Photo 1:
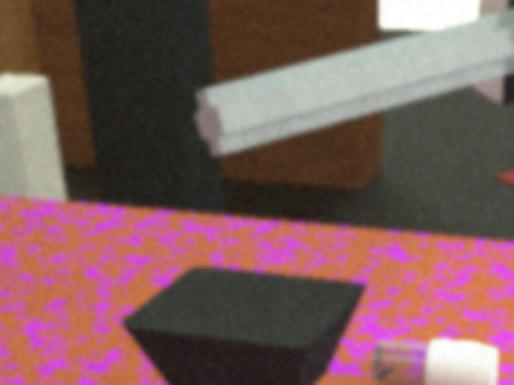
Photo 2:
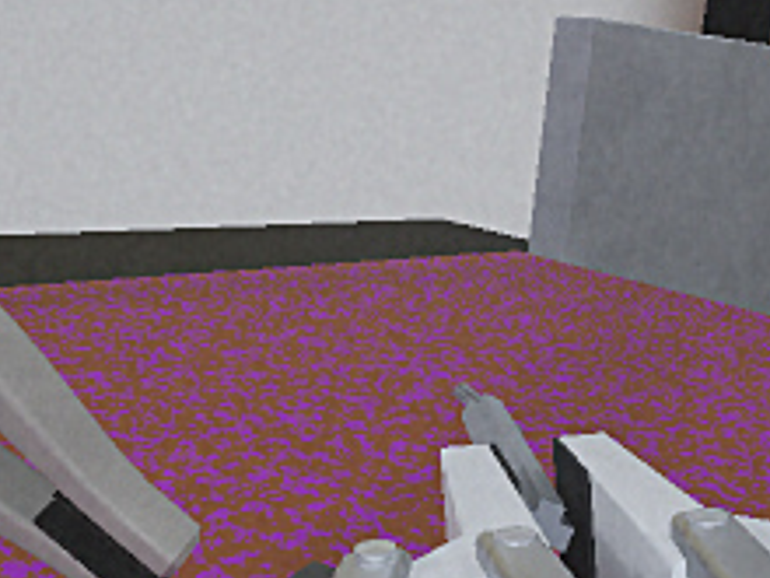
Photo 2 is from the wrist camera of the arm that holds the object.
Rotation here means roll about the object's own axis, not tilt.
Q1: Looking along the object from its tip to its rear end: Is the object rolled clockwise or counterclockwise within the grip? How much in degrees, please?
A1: Counterclockwise, 27°

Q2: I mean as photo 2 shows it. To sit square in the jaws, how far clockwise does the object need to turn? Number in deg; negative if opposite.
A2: -27

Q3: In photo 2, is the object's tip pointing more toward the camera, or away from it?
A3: Away
